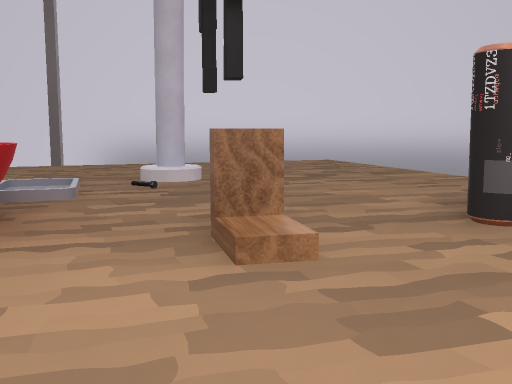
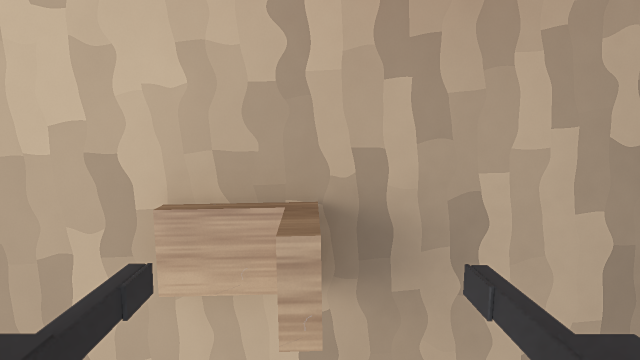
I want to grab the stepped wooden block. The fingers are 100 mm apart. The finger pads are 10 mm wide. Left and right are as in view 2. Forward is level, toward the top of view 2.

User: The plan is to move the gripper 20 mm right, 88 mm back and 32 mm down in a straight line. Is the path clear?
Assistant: Yes
